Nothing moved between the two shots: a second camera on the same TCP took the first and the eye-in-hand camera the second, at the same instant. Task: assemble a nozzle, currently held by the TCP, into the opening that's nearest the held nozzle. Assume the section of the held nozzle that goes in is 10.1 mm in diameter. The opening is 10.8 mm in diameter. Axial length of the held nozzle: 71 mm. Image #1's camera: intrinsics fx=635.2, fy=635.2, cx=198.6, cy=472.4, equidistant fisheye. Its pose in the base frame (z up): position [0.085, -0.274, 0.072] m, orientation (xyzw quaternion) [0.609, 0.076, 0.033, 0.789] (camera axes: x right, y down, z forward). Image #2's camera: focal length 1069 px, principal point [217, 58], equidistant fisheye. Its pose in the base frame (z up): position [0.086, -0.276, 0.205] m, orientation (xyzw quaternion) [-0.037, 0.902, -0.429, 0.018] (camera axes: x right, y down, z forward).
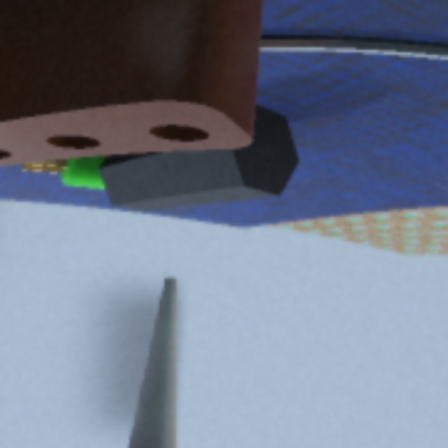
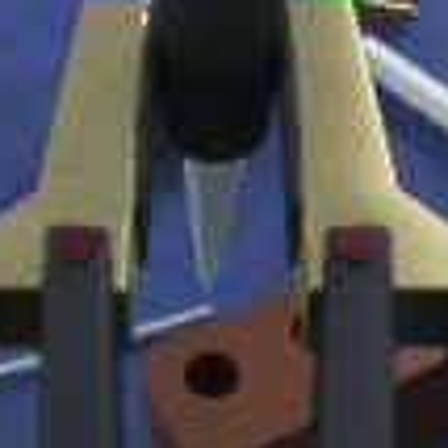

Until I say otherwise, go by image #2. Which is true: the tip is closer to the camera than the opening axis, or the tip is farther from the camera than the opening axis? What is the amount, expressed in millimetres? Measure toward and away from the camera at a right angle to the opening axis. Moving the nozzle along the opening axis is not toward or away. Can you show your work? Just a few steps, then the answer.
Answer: Image #2: tip at [207, 282], opening at [212, 374]
Image #1: tip at [170, 277], opening at [179, 133]
Let g be the gap along the axis, d the offset away from image #2's camera, and s the offset to the right in image #2
s ≈ -0.6 mm
In image #2 it looks 15.4 mm out along the axis: 0.56 g + 0.83 d = 15.4
In image #1 it looks 25.9 mm out along the axis: 0.96 g + 0.28 d = 25.9
Solving: g = 26.9 mm, d = 0.4 mm
=> 0.4 mm farther

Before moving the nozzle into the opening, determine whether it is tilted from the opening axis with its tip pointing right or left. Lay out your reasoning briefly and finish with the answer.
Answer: Tip at [207, 282]
50 mm back along its center line: [218, 48]
If it were straight, that would be at [205, 47]
The difference has a component of 12.8 px right
At about 7.43 px/mm, that's 12.8 / 7.43 = 1.7 mm
Its rear end leans asin(1.7 / 50) = 2° that way, so its tip points left
=> Left

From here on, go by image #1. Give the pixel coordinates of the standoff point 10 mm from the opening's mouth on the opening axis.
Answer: [174, 185]

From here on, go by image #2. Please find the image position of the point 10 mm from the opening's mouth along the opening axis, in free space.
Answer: [211, 343]

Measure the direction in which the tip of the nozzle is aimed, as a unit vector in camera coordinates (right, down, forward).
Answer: [-0.03, 0.77, 0.63]

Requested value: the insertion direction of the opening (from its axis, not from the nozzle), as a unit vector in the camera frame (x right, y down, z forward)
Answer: [0.00, 0.78, 0.63]

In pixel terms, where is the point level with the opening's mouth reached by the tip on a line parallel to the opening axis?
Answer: [208, 372]

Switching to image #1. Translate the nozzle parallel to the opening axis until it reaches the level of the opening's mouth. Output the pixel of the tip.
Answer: [182, 134]
